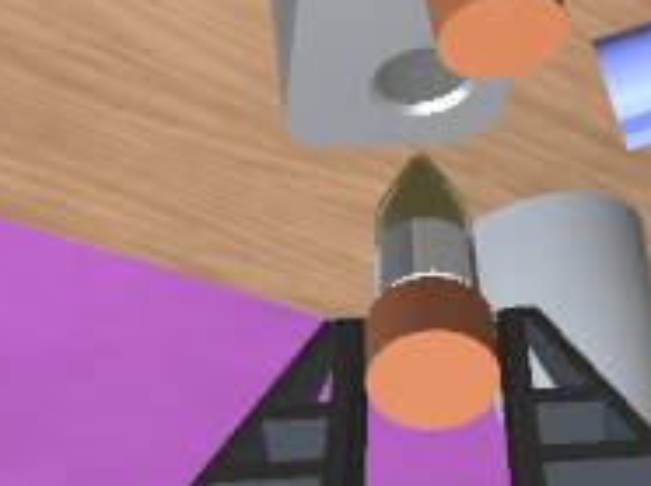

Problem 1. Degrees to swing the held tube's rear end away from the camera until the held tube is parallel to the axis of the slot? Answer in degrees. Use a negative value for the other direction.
20

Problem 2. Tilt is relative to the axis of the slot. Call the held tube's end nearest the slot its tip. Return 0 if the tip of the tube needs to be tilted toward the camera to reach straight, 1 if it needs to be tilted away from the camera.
0

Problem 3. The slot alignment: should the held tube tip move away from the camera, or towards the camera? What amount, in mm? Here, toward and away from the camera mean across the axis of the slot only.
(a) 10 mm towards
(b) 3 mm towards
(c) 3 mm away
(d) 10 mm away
b

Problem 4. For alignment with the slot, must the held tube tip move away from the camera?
No

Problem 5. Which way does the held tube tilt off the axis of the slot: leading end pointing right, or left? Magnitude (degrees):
Right, 4°

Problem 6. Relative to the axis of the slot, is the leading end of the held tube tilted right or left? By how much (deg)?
Right, 4°
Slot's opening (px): (423, 81)
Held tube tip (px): (419, 163)
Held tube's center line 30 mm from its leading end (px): (429, 318)
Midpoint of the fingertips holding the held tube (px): (431, 325)
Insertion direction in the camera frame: [-0.16, -0.70, 0.69]
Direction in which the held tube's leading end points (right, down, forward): [-0.03, -0.44, 0.90]
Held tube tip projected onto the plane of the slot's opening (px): (406, 99)
